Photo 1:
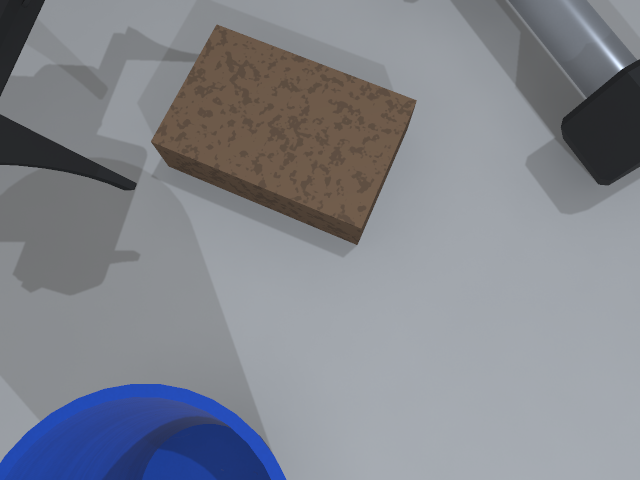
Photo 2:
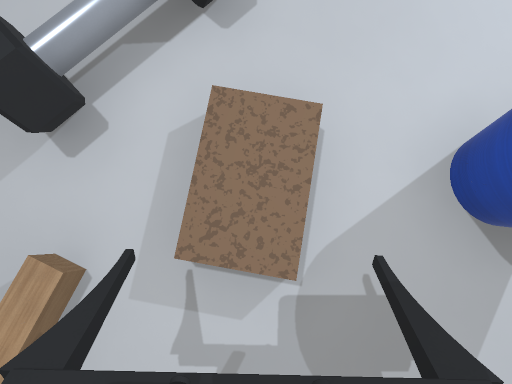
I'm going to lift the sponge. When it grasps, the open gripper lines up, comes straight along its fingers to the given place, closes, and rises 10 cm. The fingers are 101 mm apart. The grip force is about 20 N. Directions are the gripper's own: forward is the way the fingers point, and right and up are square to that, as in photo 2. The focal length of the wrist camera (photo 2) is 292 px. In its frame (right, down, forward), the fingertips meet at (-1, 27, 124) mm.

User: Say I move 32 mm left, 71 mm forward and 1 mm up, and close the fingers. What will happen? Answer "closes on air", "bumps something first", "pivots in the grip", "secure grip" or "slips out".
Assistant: bumps something first

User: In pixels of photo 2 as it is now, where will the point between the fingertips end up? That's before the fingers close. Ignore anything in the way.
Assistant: (204, 175)

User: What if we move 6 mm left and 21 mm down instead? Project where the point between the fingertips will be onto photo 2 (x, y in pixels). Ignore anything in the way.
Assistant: (239, 290)

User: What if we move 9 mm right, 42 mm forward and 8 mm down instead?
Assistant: (271, 216)

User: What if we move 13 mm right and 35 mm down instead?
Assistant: (278, 311)

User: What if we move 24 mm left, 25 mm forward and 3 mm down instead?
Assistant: (206, 224)

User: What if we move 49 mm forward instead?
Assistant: (255, 196)

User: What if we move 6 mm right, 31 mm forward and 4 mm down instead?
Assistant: (265, 221)

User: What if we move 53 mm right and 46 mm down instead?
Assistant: (358, 328)

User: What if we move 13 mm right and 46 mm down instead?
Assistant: (278, 326)
